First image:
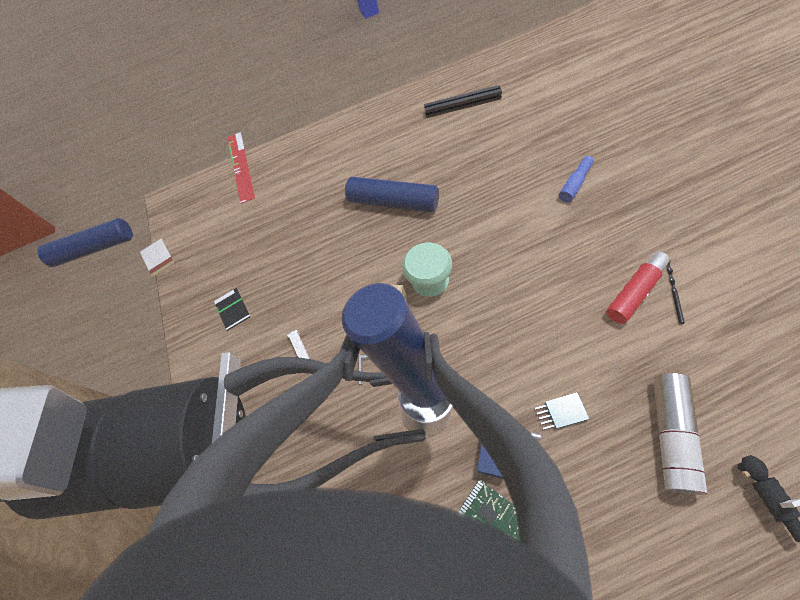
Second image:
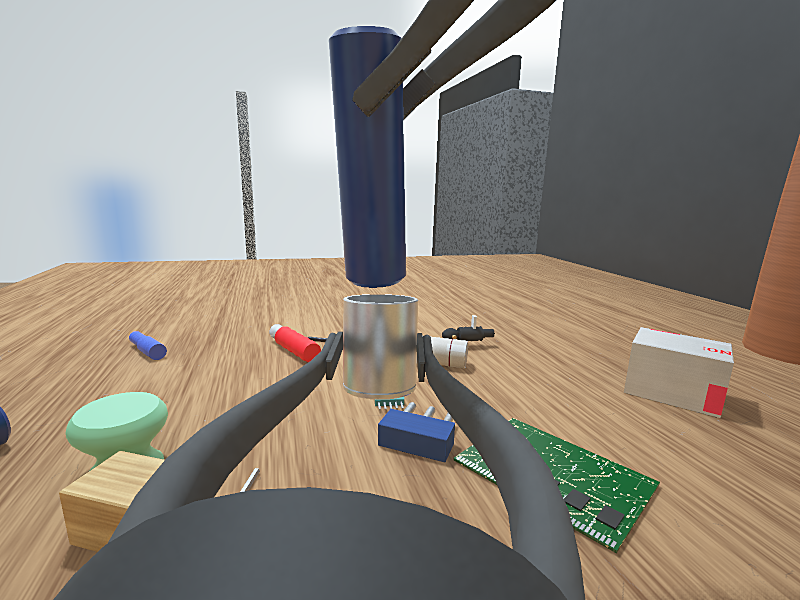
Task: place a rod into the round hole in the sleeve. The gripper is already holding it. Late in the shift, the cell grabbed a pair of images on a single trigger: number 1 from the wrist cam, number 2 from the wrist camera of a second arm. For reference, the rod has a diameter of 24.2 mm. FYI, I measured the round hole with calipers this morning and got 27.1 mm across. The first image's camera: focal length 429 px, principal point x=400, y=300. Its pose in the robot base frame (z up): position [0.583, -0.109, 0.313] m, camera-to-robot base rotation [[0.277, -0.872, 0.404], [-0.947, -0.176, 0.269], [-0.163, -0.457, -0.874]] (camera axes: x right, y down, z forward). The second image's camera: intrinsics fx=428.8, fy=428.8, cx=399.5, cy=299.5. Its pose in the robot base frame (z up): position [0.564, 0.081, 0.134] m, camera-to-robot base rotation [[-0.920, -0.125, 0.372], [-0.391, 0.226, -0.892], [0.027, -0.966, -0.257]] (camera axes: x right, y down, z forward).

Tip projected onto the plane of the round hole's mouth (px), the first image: x=426, y=390
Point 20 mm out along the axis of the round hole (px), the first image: x=427, y=381
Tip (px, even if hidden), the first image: x=426, y=385
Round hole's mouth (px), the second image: x=380, y=298

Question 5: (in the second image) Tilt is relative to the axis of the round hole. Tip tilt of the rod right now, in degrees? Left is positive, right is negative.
-3°

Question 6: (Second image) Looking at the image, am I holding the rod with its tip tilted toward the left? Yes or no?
No
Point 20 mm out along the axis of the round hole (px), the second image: x=381, y=248
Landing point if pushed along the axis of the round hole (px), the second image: x=376, y=298
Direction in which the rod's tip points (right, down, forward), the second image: [0.02, 0.93, 0.36]
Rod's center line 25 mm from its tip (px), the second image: x=373, y=216
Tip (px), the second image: x=376, y=279

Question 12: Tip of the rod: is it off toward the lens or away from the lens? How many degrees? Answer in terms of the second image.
Away from the lens, 14°

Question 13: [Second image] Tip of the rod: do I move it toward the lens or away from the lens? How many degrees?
Toward the lens, 14°
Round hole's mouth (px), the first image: x=426, y=393
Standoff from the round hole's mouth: 7.6 mm
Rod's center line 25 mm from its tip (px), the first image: x=414, y=369

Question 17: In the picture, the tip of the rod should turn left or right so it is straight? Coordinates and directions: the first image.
left
